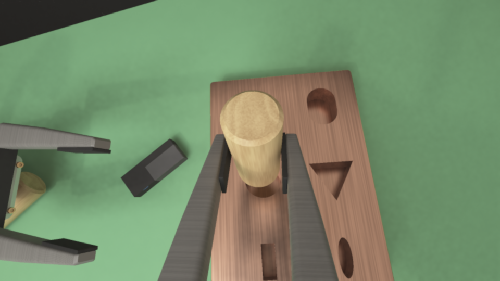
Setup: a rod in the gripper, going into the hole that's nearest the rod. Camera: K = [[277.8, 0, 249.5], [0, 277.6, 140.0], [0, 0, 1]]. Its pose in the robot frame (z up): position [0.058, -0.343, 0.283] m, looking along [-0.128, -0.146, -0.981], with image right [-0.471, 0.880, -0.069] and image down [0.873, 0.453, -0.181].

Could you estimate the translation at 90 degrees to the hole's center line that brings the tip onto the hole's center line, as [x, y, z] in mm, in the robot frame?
[0.2, 2.0, 0.2]
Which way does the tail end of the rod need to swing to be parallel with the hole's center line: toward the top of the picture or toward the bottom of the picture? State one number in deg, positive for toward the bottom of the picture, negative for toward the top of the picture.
4
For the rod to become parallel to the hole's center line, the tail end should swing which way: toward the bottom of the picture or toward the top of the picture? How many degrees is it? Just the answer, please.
down, 4 degrees
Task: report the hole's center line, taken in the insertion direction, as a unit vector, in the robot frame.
[0.13, 0.08, -0.99]
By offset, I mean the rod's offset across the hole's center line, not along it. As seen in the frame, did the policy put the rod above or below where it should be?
Above
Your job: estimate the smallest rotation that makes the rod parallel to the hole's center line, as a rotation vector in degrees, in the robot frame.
[-2, 4, 0]
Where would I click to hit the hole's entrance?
[263, 179]
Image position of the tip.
[258, 167]
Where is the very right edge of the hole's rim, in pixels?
[281, 179]
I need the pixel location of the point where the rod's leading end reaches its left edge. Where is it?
[241, 167]
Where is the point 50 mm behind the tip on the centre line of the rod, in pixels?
[254, 135]
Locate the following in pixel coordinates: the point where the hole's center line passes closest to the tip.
[261, 169]
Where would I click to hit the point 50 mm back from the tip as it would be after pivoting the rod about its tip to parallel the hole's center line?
[253, 142]
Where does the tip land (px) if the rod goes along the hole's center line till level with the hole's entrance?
[260, 177]
